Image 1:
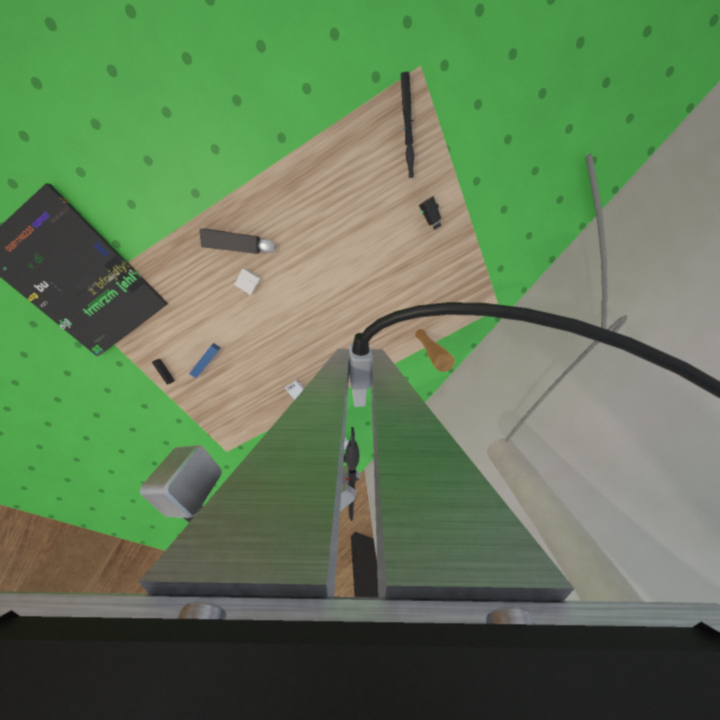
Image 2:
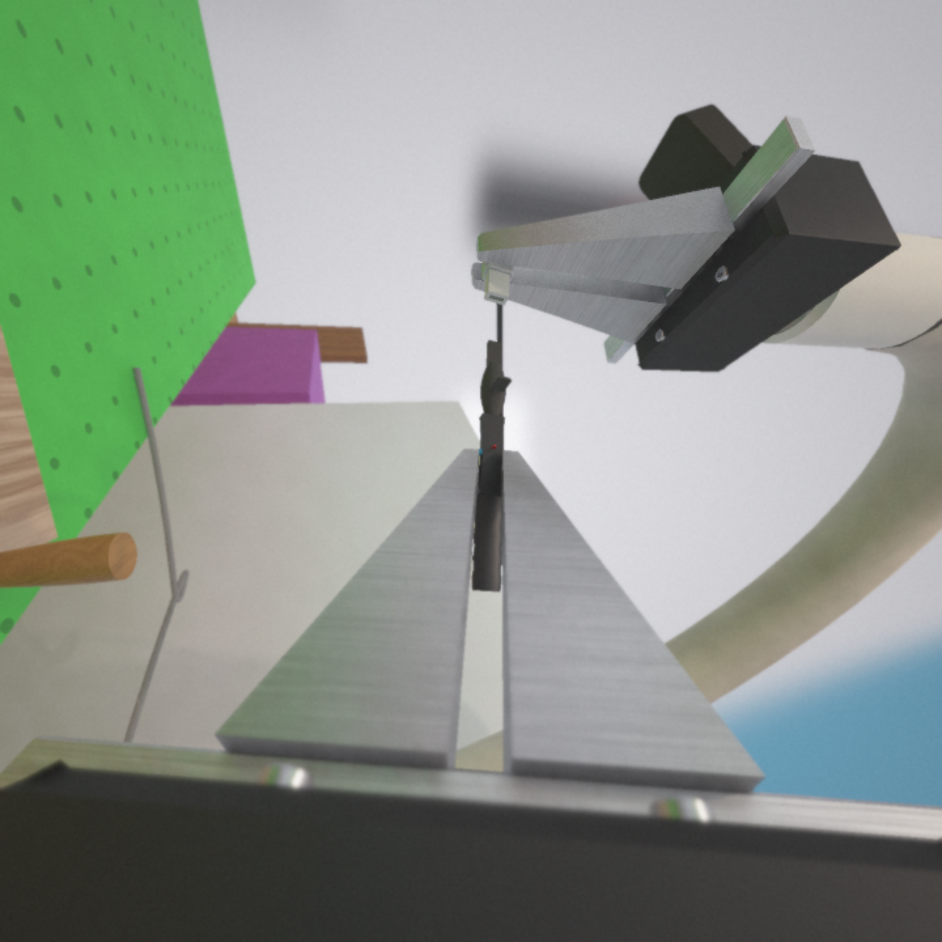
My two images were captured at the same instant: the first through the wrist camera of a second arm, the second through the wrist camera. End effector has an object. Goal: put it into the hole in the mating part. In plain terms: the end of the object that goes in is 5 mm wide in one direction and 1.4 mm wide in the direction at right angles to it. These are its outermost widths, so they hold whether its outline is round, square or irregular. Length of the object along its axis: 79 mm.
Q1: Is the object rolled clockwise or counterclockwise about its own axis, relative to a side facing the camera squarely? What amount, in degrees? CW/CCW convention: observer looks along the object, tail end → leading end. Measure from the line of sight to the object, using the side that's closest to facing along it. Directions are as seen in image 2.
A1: Hard to tell from this view: somewhere between 33° clockwise and 4° clockwise. A closer look or another angle would help.
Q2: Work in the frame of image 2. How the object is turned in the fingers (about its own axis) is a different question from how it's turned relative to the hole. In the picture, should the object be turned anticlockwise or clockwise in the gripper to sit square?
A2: anticlockwise
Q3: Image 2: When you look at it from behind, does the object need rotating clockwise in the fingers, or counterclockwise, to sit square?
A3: counterclockwise
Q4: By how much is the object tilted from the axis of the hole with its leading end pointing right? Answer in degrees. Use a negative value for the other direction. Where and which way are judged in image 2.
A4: 0
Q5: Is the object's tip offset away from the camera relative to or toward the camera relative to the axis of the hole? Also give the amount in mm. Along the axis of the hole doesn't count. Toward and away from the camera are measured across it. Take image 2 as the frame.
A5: toward, 2.1 mm
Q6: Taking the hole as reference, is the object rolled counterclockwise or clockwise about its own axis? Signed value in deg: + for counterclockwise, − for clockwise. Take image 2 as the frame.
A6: 0
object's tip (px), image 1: [352, 431]
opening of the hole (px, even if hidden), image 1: [358, 399]
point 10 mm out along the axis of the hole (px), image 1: [358, 415]
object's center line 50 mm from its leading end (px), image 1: [351, 489]
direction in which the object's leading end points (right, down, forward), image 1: [0.03, -0.80, -0.60]
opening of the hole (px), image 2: [496, 298]
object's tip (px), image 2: [494, 342]
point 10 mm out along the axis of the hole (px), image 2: [495, 321]
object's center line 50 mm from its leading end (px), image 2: [489, 485]
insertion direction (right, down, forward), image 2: [0.05, -0.95, 0.32]
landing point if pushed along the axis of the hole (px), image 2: [496, 293]
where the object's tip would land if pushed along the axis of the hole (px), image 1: [353, 398]
